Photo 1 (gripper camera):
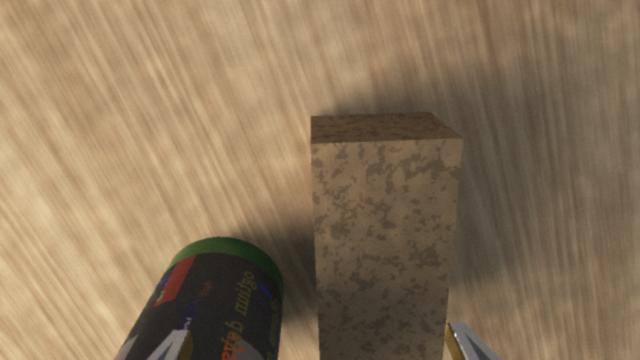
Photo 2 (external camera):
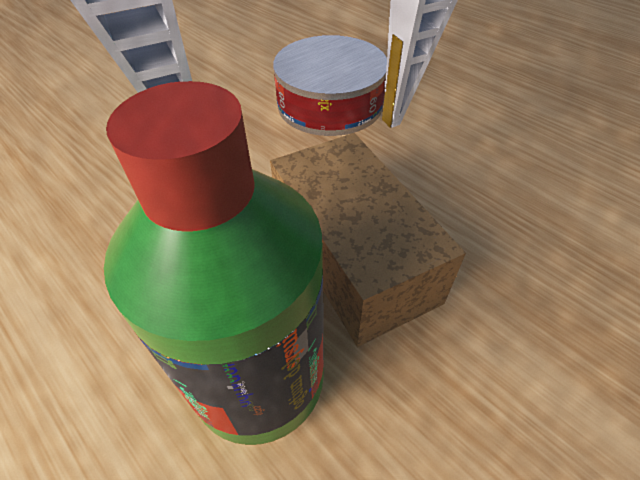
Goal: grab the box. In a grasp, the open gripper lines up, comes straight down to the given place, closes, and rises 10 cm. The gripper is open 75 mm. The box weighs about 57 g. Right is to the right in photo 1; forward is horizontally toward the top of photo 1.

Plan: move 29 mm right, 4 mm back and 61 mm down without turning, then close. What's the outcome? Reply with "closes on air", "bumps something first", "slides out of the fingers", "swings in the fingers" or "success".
success

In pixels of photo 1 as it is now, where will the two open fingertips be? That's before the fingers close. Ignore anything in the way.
(296, 244) and (468, 240)

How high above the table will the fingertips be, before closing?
23 mm
